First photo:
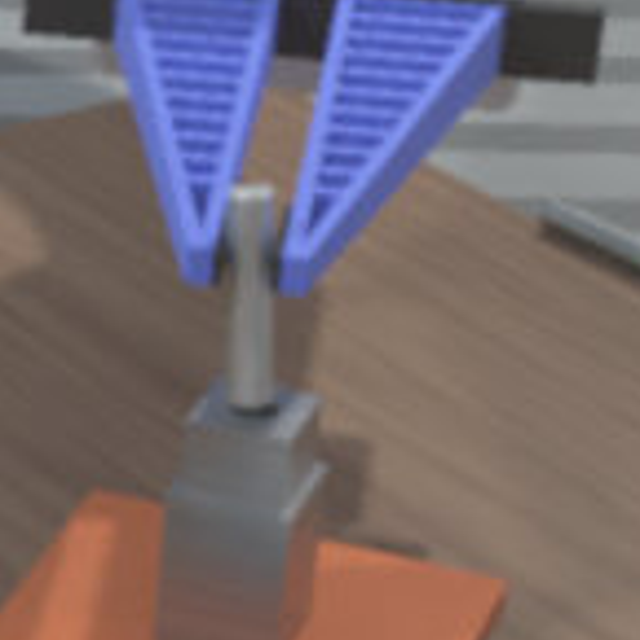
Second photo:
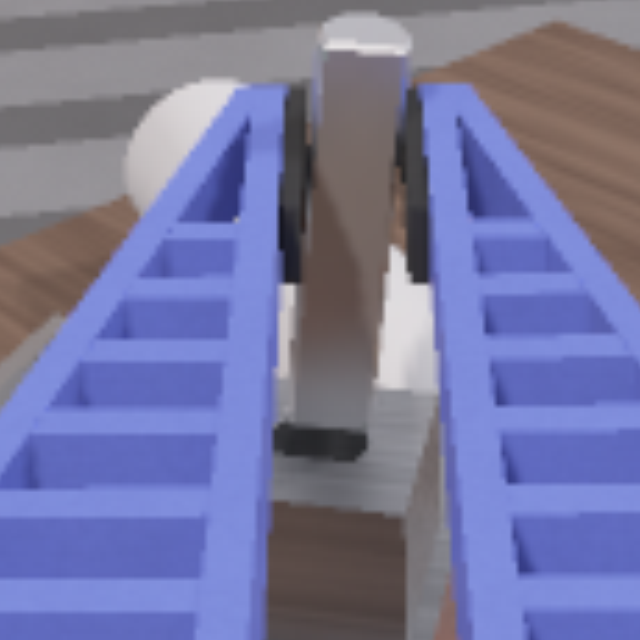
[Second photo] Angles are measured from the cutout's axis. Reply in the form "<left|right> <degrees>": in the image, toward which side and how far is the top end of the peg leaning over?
right 5
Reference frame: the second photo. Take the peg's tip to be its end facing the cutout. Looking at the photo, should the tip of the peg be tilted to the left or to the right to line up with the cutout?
To the right.
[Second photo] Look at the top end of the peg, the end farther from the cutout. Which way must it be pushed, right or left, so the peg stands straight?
Left
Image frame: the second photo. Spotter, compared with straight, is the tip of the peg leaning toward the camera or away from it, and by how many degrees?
Away from the camera, 6°
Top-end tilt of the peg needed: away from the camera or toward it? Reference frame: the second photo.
The top end needs tilting 6° away from the camera.
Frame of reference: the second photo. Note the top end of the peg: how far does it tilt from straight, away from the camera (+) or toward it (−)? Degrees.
-6°
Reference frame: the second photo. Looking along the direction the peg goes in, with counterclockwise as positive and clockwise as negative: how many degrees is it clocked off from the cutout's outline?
11°
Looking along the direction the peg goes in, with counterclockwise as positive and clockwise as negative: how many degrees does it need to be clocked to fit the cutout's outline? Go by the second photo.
-11°
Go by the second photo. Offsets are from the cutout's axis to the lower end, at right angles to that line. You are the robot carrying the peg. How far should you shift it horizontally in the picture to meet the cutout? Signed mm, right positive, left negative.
-0.9 mm
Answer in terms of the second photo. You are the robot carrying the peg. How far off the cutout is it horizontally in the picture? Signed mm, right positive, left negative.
+0.9 mm
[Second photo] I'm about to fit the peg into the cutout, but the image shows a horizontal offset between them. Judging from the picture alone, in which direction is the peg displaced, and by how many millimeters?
Right, 0.9 mm.
